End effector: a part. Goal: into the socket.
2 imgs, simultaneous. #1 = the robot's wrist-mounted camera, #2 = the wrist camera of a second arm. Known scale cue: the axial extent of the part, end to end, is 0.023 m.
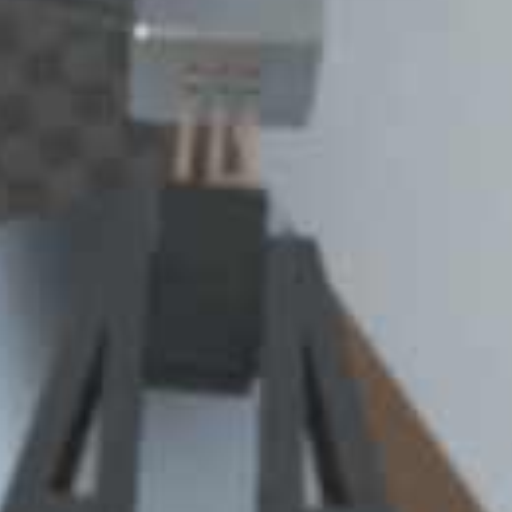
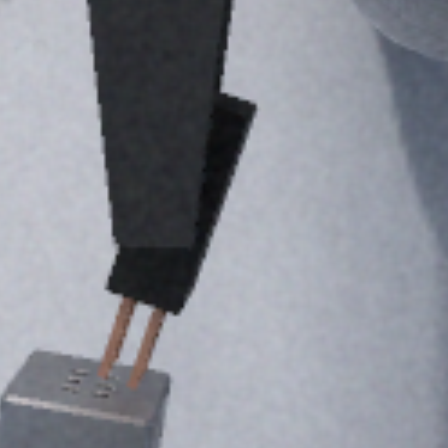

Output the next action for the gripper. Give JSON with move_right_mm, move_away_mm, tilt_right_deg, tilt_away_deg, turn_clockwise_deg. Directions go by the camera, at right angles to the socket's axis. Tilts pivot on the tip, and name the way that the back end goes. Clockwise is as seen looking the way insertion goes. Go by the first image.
{"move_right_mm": 0.4, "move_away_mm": -2.5, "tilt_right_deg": 2, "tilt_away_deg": -9, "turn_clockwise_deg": -2}
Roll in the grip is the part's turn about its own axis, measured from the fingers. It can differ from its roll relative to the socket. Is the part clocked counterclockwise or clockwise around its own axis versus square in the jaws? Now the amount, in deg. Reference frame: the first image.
3° clockwise
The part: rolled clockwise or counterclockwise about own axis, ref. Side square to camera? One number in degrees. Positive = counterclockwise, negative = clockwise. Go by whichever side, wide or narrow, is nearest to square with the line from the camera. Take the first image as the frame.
-4
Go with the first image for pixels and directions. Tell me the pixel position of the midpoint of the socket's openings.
(224, 83)
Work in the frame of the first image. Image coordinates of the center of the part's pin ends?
(218, 115)
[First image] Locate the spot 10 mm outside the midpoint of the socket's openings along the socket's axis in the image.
(220, 188)
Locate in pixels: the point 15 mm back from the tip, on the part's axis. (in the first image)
(205, 288)
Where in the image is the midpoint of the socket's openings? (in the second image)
(90, 382)
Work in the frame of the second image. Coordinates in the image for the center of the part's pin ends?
(122, 372)
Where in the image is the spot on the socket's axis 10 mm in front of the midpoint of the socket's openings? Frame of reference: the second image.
(108, 263)
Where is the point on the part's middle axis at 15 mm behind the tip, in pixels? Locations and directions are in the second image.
(181, 197)
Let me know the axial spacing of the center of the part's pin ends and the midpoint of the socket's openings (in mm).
1
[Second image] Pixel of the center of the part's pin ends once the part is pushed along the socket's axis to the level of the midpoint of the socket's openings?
(119, 389)
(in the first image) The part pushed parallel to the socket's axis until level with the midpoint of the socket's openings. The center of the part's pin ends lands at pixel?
(218, 101)
